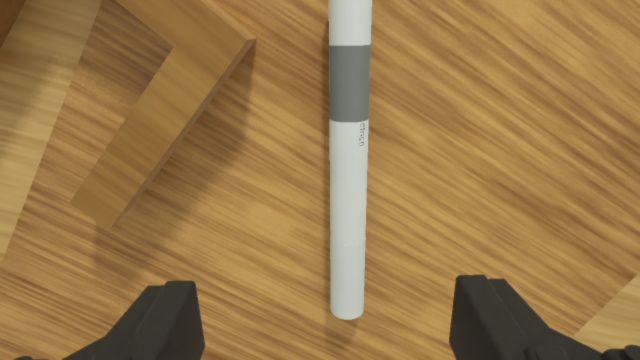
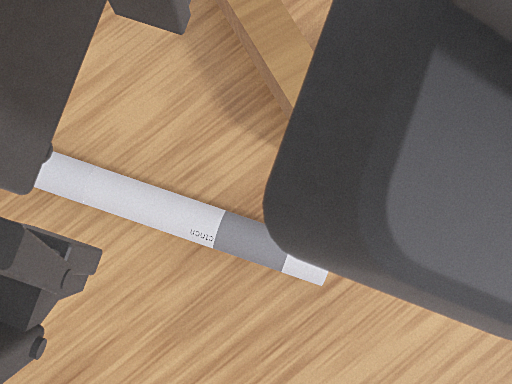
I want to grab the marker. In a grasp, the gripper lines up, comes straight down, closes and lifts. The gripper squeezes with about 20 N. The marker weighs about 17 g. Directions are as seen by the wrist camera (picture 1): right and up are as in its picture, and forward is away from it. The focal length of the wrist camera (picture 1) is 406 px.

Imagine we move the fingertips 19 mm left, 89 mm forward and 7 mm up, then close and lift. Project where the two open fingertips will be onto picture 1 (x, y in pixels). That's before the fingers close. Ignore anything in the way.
(217, 236) and (348, 233)

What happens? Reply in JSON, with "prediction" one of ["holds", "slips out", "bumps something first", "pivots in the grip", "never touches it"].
{"prediction": "bumps something first"}

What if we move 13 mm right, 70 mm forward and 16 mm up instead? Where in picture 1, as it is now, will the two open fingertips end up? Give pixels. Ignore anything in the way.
(282, 220) and (429, 217)

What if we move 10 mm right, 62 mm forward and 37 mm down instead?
(271, 355) and (424, 352)
